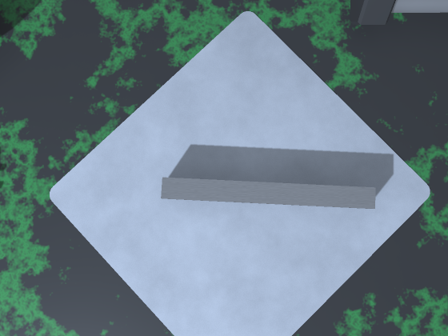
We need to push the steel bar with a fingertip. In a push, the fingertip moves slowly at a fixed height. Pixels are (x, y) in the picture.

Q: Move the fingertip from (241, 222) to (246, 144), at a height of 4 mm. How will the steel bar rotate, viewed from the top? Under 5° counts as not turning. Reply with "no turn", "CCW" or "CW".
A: CW

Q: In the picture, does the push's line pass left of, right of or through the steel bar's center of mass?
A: Left of it
